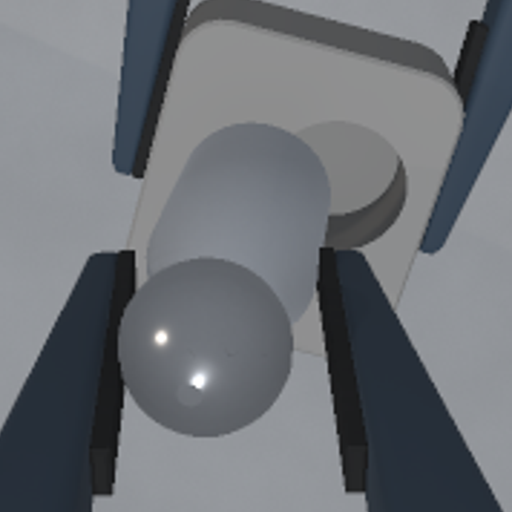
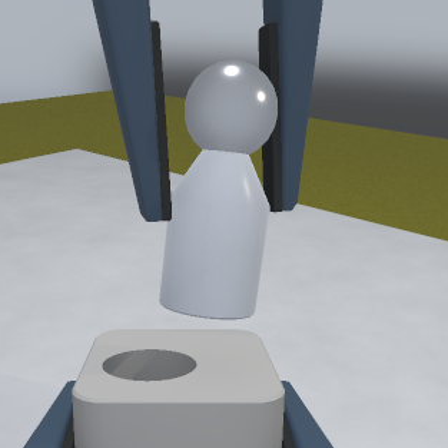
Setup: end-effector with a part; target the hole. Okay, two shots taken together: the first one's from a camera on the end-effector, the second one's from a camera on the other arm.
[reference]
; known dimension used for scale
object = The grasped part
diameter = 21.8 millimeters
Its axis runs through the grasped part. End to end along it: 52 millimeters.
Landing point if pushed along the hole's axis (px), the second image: (205, 367)
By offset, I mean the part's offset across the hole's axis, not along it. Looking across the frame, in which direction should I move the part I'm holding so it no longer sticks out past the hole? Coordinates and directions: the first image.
To the right.
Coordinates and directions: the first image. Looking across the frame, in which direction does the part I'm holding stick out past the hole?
To the left.
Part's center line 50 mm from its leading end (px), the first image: (193, 382)
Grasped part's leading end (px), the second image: (206, 307)
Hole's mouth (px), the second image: (149, 364)
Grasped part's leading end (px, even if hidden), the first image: (255, 192)
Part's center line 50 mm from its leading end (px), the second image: (235, 73)
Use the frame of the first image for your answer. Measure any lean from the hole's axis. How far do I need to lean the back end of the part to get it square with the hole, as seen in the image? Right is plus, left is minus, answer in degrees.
6°
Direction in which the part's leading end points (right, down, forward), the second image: [-0.11, 0.97, 0.24]
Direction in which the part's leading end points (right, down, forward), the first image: [0.16, -0.35, 0.93]
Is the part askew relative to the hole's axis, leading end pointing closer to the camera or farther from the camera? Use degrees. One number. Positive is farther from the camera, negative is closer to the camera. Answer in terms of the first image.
0
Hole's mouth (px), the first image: (335, 187)
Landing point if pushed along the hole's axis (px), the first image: (257, 154)
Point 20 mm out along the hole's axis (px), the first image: (341, 245)
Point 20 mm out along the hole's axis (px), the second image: (148, 281)
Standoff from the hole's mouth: 14.2 mm
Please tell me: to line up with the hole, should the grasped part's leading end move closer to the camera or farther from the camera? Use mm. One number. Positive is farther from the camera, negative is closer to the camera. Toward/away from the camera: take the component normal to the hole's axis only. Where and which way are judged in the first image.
5.9
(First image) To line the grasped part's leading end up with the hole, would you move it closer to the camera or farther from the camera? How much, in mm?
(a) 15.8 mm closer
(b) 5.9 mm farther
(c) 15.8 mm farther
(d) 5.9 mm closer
b
